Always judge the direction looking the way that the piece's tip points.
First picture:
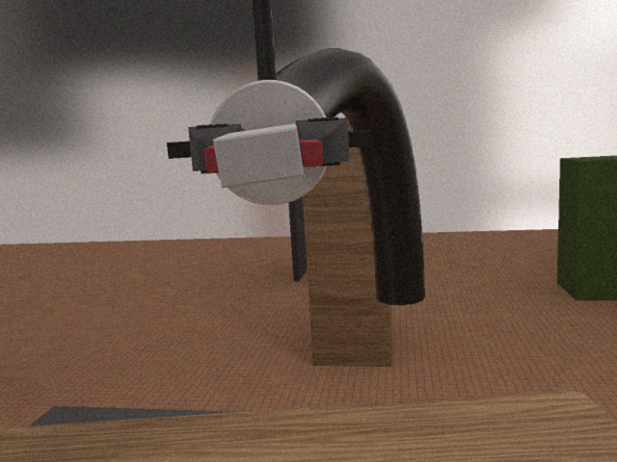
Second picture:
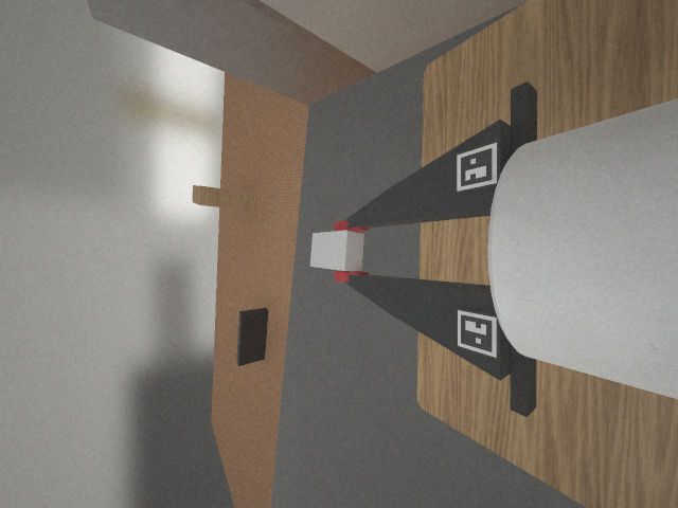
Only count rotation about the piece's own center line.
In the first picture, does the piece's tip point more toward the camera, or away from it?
Toward

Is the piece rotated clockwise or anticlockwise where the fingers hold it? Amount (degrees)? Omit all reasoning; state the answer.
Clockwise, 5°

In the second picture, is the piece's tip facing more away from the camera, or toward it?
Away

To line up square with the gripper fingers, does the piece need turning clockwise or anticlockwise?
Anticlockwise
